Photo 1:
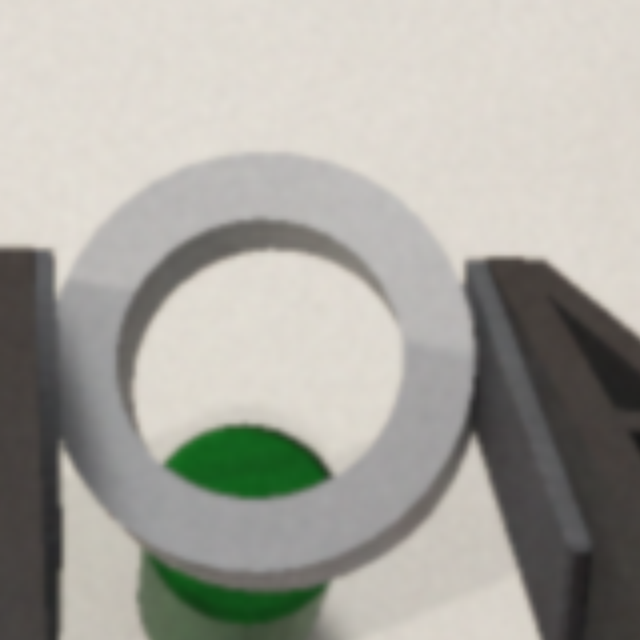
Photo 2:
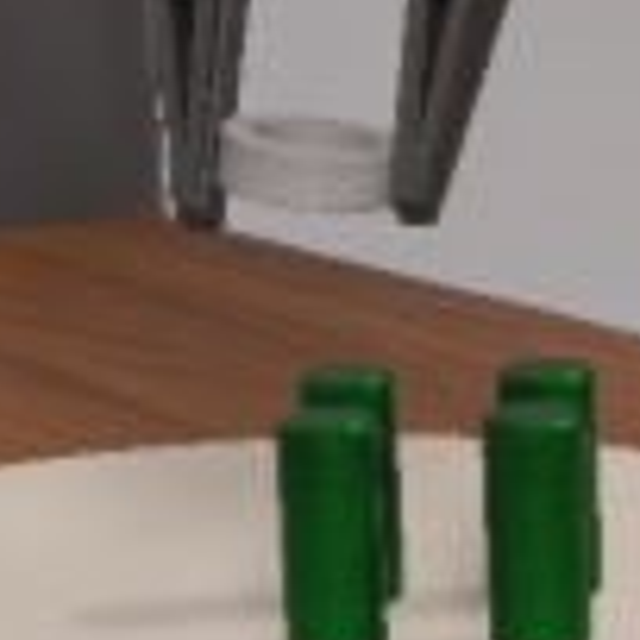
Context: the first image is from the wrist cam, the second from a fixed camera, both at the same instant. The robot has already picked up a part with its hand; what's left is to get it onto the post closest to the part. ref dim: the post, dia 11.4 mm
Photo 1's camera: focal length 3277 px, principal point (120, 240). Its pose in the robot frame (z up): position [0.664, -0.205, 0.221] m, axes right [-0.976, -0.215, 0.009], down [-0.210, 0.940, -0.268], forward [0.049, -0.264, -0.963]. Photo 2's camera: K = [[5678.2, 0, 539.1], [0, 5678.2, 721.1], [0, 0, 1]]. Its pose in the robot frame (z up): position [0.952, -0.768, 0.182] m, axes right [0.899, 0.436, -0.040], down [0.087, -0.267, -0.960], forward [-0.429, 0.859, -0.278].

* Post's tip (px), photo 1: (246, 520)
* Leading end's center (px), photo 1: (271, 385)
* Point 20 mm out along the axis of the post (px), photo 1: (264, 445)
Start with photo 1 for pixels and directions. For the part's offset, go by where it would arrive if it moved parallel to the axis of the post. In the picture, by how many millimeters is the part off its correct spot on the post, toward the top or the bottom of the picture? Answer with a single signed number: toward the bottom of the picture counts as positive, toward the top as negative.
-1.8 mm
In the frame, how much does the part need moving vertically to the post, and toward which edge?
1.8 mm, toward the bottom edge
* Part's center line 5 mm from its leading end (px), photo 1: (260, 362)
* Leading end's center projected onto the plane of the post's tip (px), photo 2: (320, 421)
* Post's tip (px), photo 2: (325, 417)
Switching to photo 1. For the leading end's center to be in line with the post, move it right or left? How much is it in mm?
Left, 0.1 mm
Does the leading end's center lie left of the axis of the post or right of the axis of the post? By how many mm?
Right, 0.1 mm
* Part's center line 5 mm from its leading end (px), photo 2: (313, 145)
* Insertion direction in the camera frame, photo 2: [0.04, 0.96, 0.28]
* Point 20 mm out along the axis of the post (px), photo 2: (316, 236)
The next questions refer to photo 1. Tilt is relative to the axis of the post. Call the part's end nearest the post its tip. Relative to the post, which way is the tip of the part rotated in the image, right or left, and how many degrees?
Right, 9 degrees
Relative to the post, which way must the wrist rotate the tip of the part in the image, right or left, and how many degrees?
Left, 9 degrees
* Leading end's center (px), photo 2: (308, 190)
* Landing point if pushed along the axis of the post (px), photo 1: (246, 488)
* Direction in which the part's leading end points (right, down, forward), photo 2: [-0.12, 0.95, 0.30]
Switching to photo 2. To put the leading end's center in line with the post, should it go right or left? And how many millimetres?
Right, 0.6 mm
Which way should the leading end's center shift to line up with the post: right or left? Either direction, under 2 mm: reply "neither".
neither
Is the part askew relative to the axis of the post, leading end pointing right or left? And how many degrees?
Left, 9°
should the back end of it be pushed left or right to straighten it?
left
